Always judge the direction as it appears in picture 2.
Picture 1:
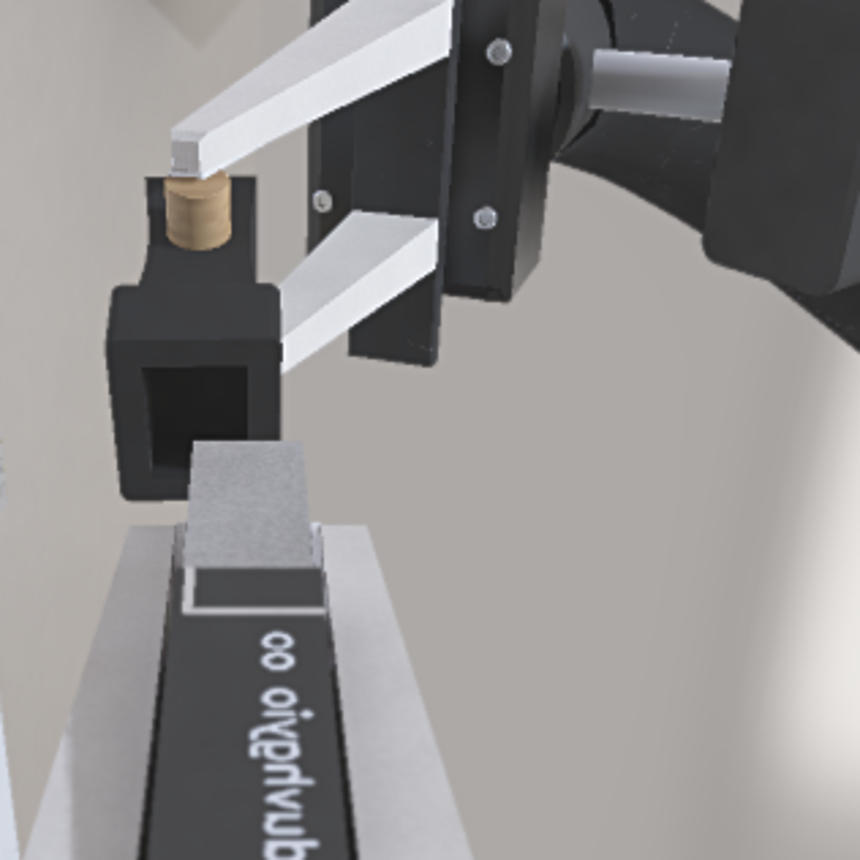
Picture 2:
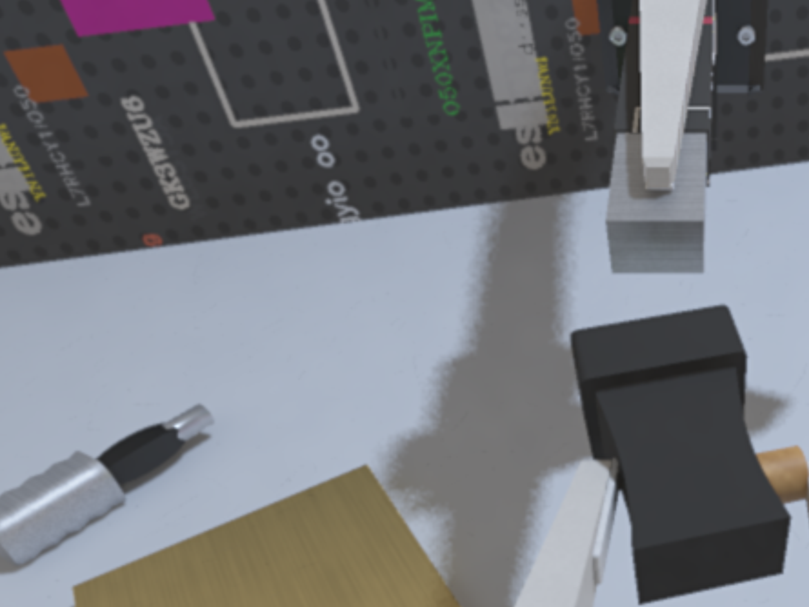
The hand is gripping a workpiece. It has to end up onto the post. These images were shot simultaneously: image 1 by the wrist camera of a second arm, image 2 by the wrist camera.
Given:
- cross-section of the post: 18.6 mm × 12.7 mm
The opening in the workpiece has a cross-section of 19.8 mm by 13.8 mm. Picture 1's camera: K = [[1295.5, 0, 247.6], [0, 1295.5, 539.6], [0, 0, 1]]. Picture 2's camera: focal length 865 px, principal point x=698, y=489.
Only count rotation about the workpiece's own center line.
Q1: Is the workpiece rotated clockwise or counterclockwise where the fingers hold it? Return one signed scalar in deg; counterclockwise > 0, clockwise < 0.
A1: 0
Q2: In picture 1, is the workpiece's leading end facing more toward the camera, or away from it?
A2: toward
